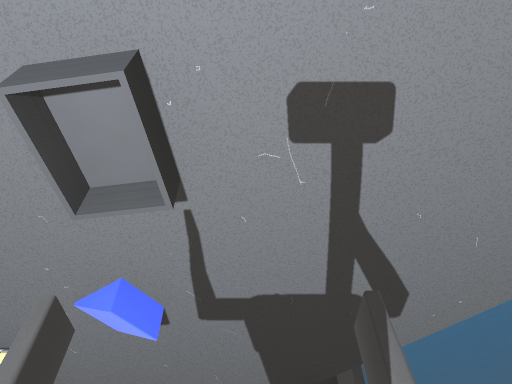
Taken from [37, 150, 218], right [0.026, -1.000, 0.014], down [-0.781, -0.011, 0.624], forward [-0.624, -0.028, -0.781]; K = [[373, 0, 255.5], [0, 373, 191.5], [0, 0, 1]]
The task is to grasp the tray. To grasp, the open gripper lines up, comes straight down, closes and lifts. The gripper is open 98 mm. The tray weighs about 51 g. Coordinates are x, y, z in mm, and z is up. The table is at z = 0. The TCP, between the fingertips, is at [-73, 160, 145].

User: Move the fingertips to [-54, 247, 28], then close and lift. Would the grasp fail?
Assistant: No.

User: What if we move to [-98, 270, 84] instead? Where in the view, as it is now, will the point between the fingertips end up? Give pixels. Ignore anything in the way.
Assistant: [3, 232]

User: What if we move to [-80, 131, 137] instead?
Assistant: [295, 304]

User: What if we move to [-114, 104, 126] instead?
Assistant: [345, 327]
